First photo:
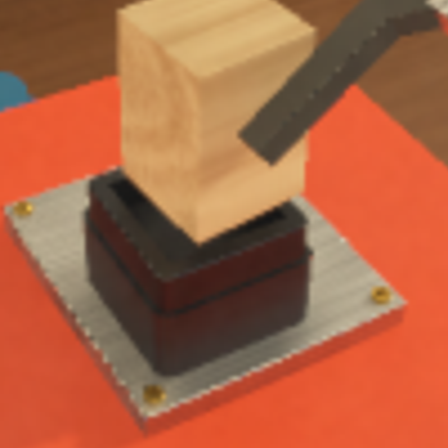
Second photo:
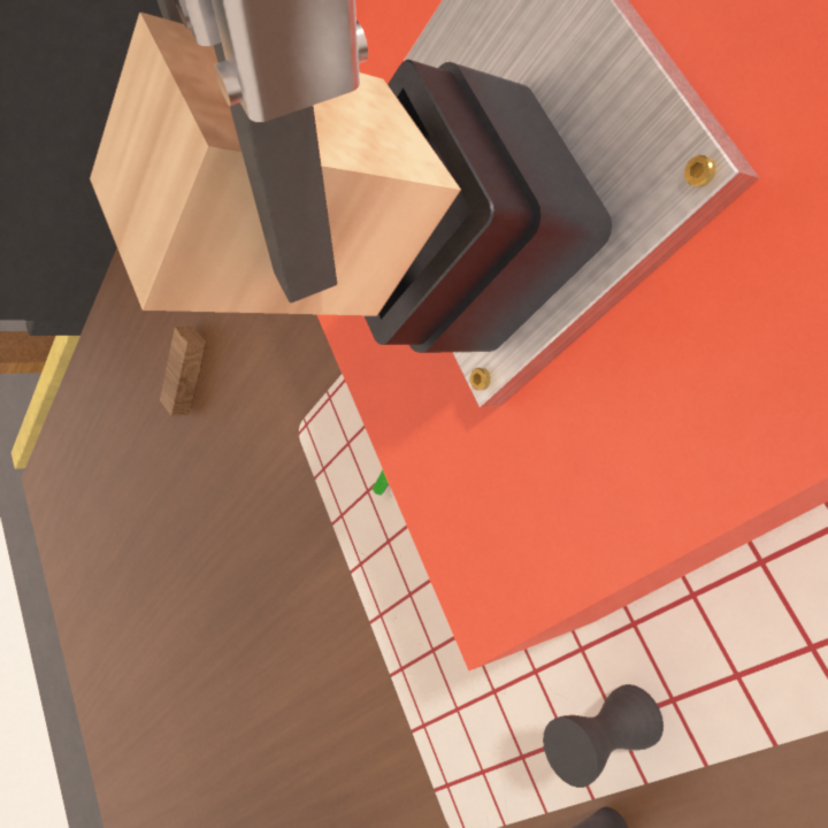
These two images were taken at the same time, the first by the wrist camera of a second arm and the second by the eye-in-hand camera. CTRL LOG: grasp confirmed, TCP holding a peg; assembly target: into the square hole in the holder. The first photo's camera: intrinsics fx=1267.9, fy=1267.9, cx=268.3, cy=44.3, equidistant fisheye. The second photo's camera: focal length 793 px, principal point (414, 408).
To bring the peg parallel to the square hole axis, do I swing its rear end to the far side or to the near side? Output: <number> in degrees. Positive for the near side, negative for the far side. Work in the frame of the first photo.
+0.1
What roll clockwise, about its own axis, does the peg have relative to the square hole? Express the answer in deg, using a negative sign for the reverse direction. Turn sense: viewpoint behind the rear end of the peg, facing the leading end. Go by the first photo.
-6.1
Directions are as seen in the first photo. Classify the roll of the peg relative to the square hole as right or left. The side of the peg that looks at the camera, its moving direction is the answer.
Right
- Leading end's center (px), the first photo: (212, 182)
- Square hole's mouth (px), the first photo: (196, 200)
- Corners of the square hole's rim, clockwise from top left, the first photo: (107, 184), (219, 144), (287, 217), (170, 263)
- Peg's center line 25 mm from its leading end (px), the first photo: (213, 108)
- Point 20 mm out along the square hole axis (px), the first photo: (196, 144)
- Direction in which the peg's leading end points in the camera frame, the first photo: [-0.04, 0.83, 0.56]
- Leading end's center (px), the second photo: (379, 199)
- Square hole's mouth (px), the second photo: (391, 207)
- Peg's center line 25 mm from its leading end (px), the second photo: (278, 184)
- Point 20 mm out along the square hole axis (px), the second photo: (317, 196)
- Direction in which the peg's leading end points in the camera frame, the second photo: [0.75, -0.06, 0.66]
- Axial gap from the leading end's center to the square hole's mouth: 7 mm
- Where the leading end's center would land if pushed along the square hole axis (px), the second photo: (404, 203)
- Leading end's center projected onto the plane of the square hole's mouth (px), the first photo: (212, 201)
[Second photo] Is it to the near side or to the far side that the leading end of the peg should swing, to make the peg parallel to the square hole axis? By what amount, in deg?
0.1° to the near side
